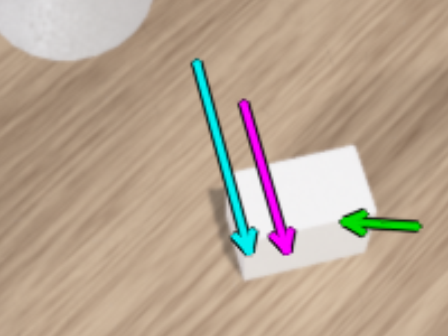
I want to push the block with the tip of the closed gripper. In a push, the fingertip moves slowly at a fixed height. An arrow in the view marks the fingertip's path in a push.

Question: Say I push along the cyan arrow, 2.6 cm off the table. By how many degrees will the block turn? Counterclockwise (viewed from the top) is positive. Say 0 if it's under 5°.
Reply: 60
